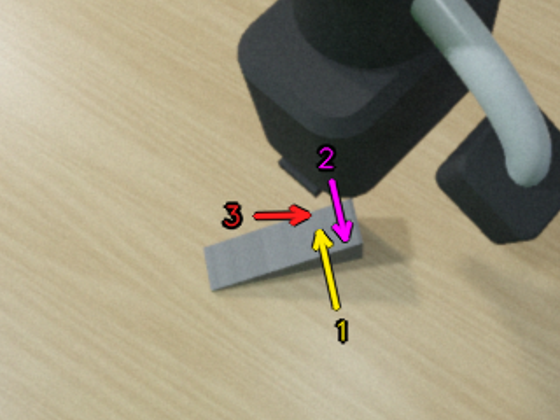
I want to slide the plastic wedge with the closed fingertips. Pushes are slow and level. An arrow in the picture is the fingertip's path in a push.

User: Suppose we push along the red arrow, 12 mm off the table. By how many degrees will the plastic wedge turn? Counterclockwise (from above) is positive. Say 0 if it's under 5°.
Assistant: 0
